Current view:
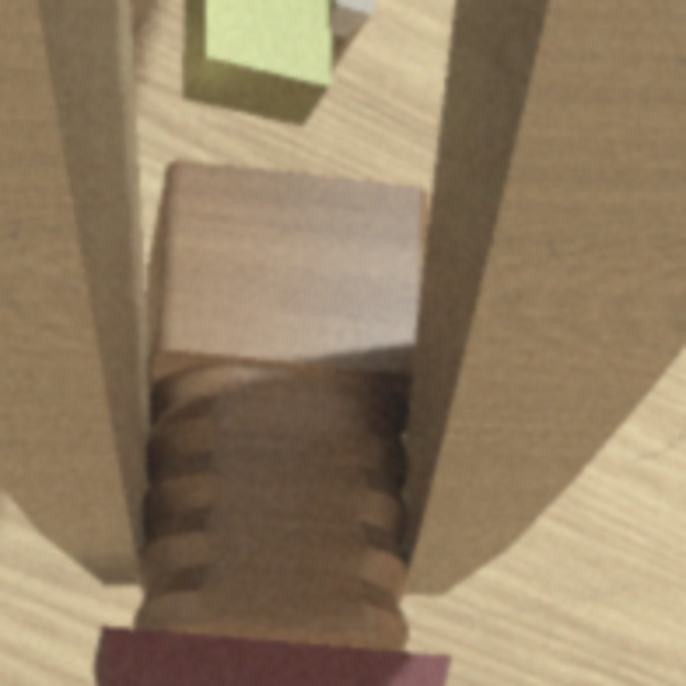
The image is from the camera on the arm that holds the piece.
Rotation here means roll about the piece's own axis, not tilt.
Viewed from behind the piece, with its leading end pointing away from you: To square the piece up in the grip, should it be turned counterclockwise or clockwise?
Counterclockwise

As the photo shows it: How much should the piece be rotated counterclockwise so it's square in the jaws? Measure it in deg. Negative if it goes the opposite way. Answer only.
8
